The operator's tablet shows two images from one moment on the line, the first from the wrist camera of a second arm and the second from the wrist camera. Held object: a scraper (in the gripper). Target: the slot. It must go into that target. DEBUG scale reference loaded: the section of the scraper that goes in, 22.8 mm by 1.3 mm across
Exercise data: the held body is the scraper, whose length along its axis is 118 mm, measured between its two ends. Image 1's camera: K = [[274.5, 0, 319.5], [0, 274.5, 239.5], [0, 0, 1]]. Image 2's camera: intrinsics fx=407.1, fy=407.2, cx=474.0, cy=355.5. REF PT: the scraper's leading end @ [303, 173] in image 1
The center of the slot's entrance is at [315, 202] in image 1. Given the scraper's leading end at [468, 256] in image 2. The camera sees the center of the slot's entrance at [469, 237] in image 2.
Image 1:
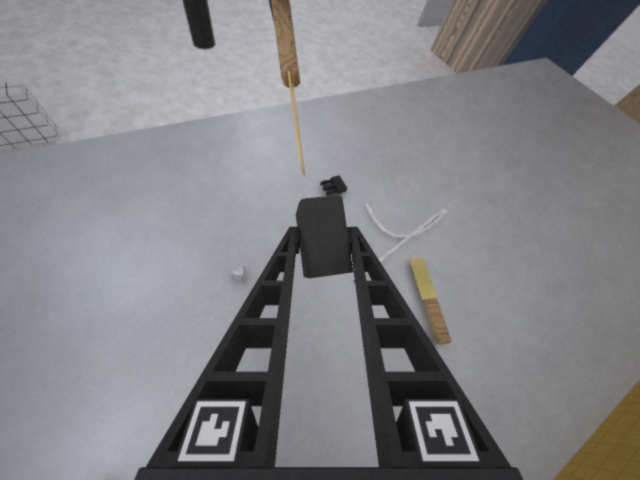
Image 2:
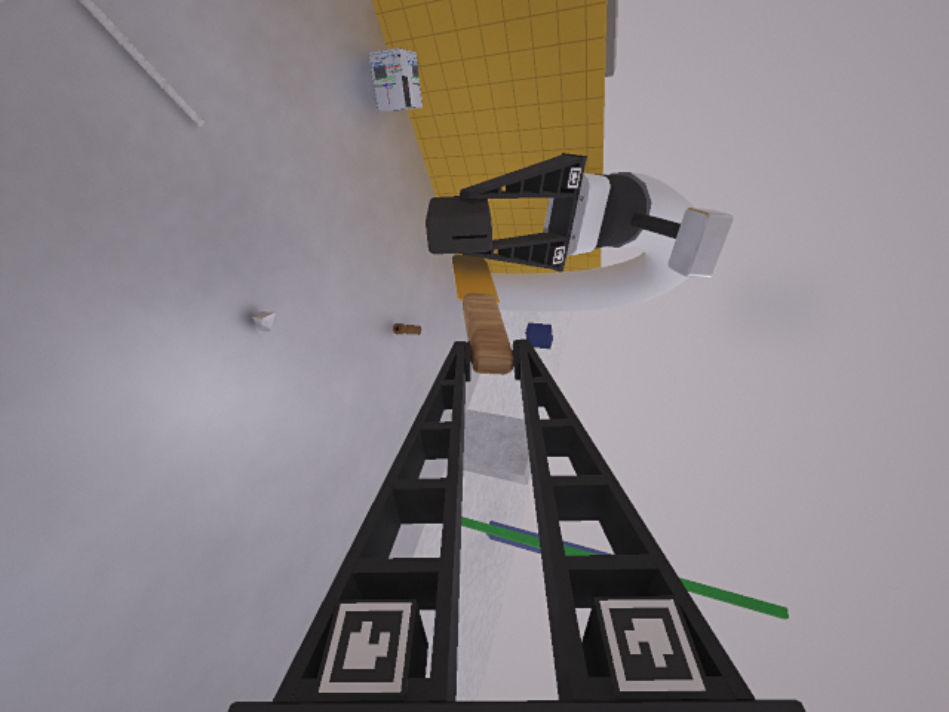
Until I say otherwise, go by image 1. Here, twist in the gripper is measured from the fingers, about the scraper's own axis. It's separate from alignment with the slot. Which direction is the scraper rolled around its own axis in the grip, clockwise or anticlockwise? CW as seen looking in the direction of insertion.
clockwise
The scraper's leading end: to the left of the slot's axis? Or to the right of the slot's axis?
left
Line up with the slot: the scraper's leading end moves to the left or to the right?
right
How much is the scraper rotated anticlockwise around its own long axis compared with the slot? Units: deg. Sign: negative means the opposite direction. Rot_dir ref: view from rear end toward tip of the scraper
-12
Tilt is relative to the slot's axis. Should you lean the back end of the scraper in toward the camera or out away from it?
away
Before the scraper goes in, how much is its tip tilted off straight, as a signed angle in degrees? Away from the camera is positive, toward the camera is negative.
+4°
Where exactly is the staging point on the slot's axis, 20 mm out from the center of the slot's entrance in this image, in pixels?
[311, 172]
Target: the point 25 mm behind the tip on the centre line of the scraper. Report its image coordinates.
[298, 135]
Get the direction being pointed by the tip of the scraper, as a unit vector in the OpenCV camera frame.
[0.13, 0.99, -0.02]
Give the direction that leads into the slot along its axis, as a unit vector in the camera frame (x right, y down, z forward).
[0.13, 0.99, -0.09]
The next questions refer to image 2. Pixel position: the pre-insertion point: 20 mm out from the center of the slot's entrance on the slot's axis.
[470, 248]
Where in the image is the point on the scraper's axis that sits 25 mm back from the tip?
[472, 272]
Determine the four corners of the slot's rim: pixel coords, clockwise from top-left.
[452, 236], [486, 234], [487, 237], [452, 239]
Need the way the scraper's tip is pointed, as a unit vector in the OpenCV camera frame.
[-0.11, -0.59, 0.80]
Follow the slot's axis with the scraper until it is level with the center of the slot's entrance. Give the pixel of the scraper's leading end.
[467, 244]
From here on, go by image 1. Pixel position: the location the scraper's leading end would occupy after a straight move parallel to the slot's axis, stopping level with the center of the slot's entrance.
[307, 204]
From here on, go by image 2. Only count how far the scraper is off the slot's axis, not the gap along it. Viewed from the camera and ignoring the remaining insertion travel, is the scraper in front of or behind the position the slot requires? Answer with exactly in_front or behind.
behind
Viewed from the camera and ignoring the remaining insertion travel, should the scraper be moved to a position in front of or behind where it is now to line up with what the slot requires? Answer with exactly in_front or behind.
in_front
